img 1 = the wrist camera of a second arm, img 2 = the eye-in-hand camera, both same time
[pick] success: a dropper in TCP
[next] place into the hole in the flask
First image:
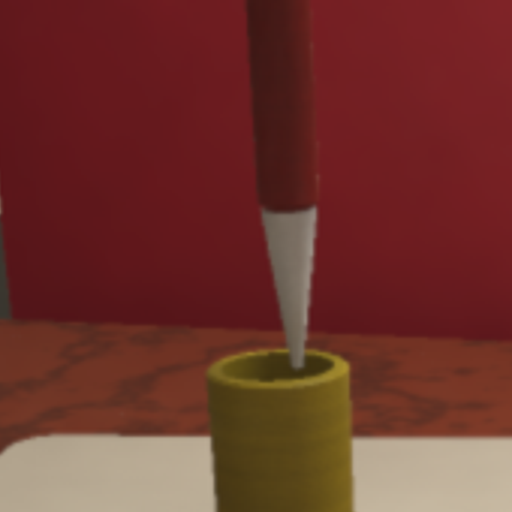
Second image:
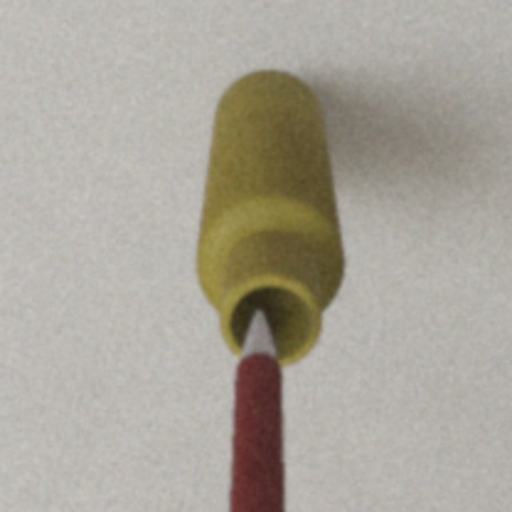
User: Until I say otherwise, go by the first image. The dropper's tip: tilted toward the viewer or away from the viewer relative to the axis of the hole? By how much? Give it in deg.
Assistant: 0 deg
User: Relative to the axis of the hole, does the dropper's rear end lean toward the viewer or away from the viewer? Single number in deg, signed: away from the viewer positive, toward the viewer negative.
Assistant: 0
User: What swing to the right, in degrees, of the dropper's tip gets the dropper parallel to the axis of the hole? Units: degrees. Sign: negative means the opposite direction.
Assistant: 0
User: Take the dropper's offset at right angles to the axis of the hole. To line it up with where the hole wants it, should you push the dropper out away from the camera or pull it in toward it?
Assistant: Push out
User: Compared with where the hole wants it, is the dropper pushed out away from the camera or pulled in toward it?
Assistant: Pulled in
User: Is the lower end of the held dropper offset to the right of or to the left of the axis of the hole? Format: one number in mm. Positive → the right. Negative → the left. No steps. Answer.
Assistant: 2
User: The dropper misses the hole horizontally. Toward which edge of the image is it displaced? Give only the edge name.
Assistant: right
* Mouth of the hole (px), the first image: (277, 366)
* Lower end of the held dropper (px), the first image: (297, 366)
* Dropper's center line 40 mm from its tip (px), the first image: (279, 30)
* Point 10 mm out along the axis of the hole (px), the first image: (273, 287)
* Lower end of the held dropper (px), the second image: (259, 314)
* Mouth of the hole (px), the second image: (271, 323)
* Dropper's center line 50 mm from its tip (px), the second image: (257, 480)
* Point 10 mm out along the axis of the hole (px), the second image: (271, 351)
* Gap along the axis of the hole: 0 mm
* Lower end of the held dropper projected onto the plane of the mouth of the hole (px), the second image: (259, 314)
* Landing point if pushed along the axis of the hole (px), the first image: (297, 368)
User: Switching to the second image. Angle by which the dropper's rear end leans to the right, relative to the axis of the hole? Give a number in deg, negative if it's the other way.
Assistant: 0
